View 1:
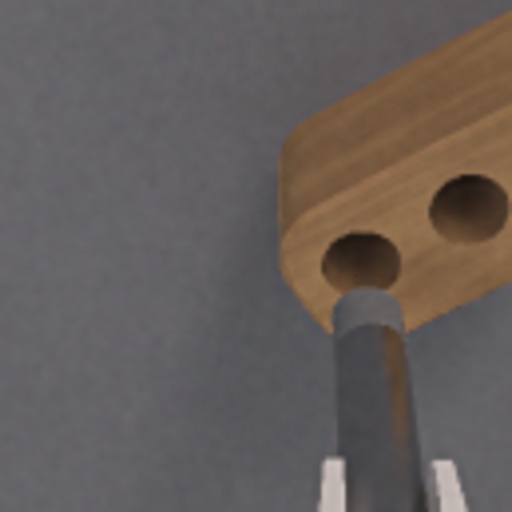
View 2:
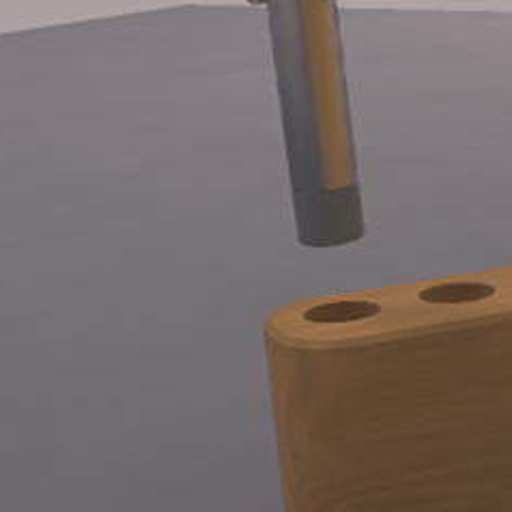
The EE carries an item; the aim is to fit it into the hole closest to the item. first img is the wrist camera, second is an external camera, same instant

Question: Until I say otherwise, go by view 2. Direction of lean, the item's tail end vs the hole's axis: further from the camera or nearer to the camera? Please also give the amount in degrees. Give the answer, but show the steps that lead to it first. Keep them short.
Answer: If it were straight, the item would be seen about 77° from end-on
It's seen about 75° from end-on
Its tail end leans 77 - 75 = 2° nearer to the camera, so its tip points further from the camera
Answer: 2 degrees nearer
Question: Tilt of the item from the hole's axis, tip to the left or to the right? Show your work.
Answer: Tip at (332, 238)
30 mm back along its center line: (306, 44)
If it were straight, that would be at (312, 43)
The difference has a component of 5.5 px to the left
At about 6.71 px/mm, that's 5.5 / 6.71 = 0.8 mm
Its tail end leans asin(0.8 / 30) = 2° that way, so its tip points to the right
Answer: Right
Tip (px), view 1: (367, 314)
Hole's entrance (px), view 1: (361, 265)
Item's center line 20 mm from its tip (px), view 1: (375, 405)
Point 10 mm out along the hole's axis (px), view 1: (366, 300)
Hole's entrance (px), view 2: (341, 311)
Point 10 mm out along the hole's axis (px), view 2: (335, 250)
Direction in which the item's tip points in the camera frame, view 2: [0.10, 0.93, 0.34]
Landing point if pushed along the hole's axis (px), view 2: (339, 313)
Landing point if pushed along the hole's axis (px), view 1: (361, 270)
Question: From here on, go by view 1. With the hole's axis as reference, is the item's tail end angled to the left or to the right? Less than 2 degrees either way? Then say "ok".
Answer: ok
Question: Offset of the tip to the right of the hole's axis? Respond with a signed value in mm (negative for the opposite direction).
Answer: -0.1
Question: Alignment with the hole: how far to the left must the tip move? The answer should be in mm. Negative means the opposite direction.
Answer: -0.1
